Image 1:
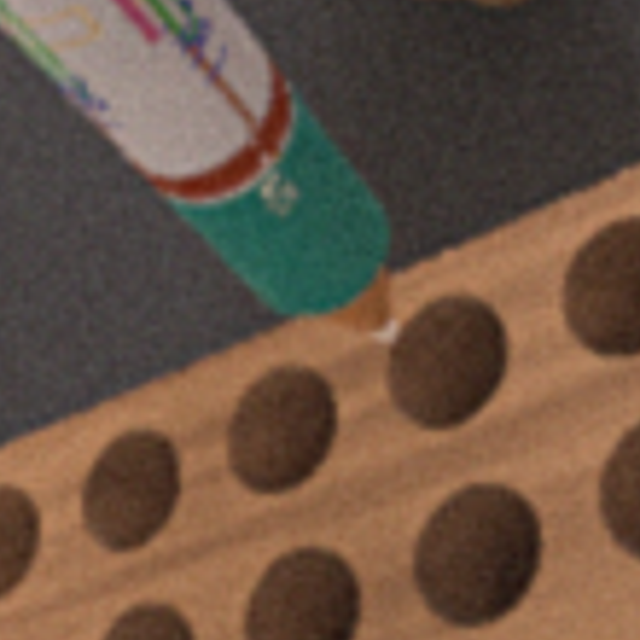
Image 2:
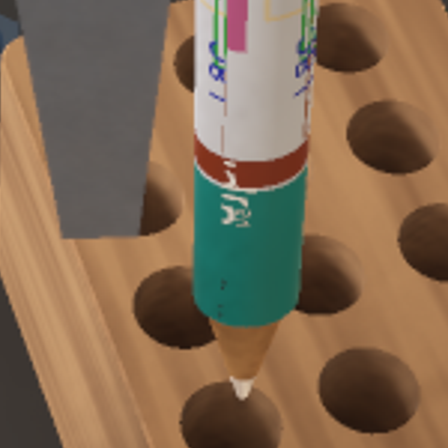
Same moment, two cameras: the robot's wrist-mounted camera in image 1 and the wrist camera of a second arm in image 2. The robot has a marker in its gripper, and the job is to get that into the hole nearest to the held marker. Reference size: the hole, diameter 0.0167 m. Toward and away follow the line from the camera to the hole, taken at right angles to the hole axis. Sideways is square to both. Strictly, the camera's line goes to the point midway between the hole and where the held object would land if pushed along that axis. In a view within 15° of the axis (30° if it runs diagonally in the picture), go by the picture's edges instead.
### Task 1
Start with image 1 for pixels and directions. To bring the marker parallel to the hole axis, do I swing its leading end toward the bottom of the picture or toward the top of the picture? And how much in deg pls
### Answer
up, 10°

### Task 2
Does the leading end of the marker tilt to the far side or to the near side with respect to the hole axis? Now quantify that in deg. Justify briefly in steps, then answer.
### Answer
Leading end at [389, 335]
50 mm back along its center line: [204, 114]
If it were straight, that would be at [101, 166]
The difference has a component of 52.8 px to the near side
At about 7.3 px/mm, that's 52.8 / 7.3 = 7.2 mm
Its rear end leans asin(7.2 / 50) = 8° that way, so its leading end points to the far side
Answer: far side, 8°
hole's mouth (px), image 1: [446, 361]
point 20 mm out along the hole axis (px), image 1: [352, 304]
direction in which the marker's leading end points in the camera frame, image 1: [0.54, 0.40, 0.74]
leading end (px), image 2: [242, 394]
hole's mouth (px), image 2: [231, 425]
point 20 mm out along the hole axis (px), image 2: [247, 357]
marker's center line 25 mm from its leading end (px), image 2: [246, 275]
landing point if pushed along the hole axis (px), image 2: [233, 430]
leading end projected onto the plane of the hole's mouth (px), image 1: [439, 364]
